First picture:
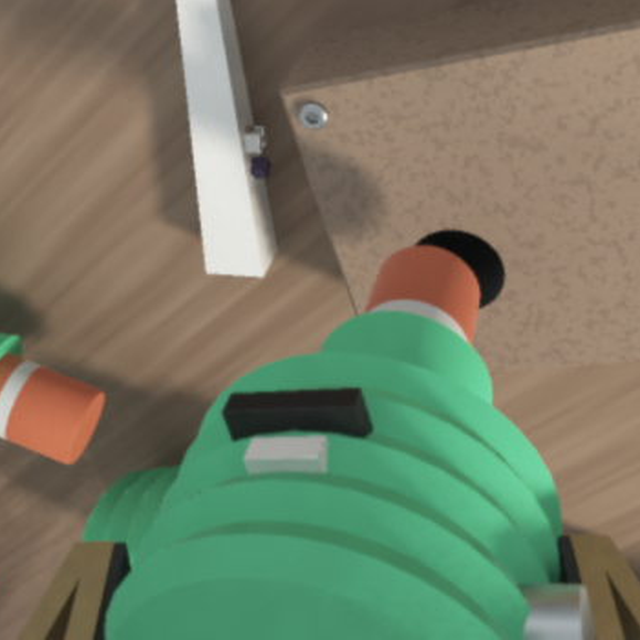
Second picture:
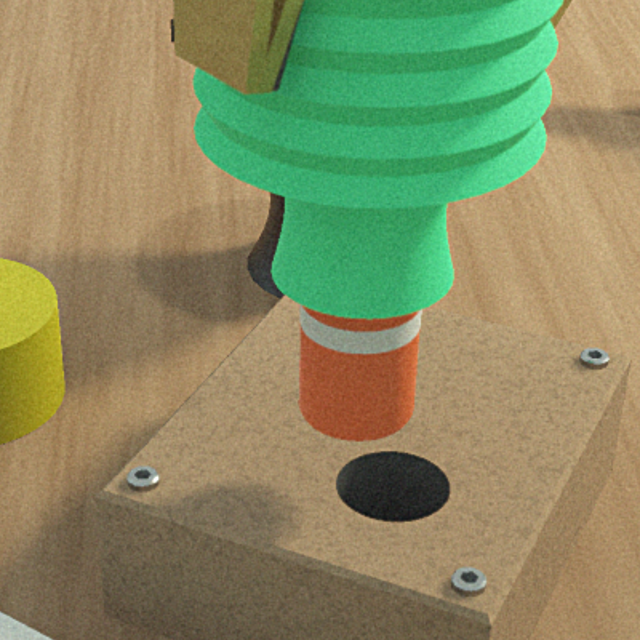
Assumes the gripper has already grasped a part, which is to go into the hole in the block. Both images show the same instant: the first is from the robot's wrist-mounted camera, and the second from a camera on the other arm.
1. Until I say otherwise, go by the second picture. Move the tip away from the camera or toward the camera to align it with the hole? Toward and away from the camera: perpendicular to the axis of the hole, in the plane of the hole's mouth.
toward
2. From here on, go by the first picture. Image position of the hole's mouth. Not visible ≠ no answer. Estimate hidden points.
[455, 271]
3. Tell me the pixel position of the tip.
[428, 287]
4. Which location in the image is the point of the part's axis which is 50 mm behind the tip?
[365, 521]
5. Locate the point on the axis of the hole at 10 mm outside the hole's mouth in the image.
[448, 304]
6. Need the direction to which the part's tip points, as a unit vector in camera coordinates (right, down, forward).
[0.24, -0.43, 0.87]
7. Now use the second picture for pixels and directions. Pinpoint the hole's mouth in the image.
[393, 485]
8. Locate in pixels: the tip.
[355, 408]
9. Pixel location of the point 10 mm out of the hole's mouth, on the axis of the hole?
[396, 434]
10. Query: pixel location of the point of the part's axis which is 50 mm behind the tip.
[370, 105]
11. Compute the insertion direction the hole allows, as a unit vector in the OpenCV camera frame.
[-0.01, 0.82, 0.57]
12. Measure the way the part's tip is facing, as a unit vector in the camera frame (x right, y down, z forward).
[-0.01, 0.82, 0.57]
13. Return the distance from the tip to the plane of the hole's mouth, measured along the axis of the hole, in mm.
14 mm
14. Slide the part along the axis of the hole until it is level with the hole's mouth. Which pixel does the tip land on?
[352, 479]
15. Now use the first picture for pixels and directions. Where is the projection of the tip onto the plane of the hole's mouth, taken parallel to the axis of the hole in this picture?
[439, 243]
